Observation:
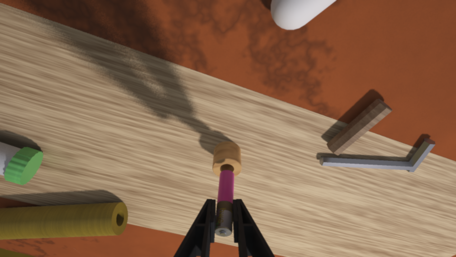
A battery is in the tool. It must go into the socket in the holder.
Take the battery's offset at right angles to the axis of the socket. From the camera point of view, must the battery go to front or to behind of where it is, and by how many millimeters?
To behind, 5.1 mm

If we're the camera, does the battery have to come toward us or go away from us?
away from us

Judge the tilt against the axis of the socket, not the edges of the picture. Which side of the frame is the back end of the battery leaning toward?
Left

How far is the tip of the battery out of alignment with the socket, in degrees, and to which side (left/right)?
2 degrees, right

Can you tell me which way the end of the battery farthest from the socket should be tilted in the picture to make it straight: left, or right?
Right
